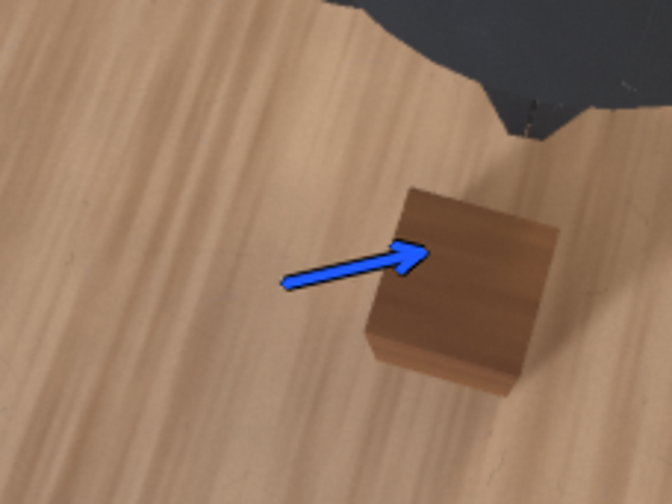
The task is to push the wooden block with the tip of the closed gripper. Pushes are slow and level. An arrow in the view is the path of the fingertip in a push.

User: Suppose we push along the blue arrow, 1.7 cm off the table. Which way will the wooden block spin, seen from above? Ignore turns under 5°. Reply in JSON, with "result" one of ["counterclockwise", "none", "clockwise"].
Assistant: {"result": "clockwise"}
